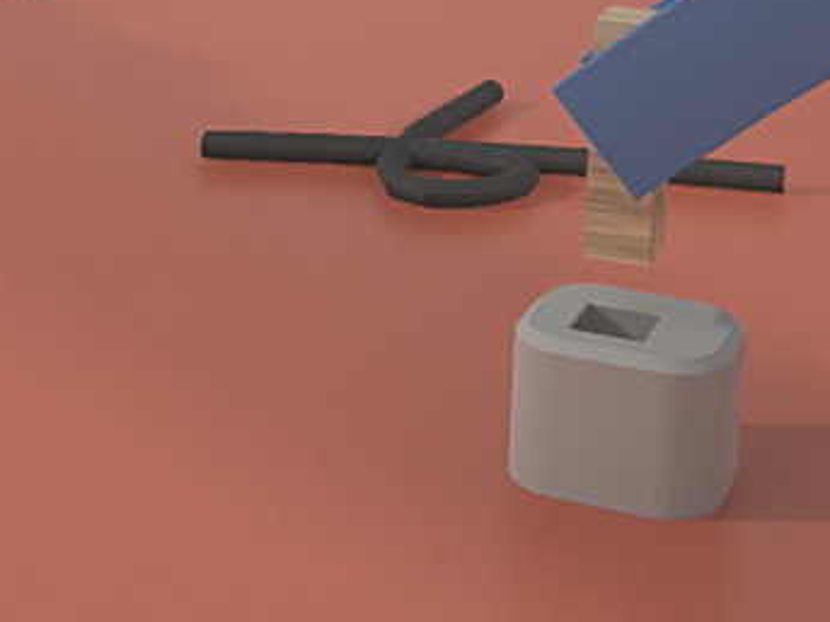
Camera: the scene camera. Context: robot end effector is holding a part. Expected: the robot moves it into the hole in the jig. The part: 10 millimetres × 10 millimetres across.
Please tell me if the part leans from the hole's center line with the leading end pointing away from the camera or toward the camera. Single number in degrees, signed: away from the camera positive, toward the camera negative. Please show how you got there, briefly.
If it were straight, the part would be seen about 69° from end-on
It's seen about 71° from end-on
Its top leans 71 - 69 = 2° away from the camera, so its leading end points toward the camera
=> -2
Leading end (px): (623,251)
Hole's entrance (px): (616,321)
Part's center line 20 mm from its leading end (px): (630,124)
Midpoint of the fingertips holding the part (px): (611,124)
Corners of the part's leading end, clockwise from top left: (599,237), (664,246), (648,266), (582,256)
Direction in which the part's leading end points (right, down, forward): [-0.01, 0.97, 0.25]
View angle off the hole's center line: 67 degrees
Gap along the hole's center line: 10.9 mm
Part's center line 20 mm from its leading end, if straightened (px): (631,125)
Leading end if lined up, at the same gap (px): (620,254)
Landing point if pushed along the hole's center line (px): (619,318)
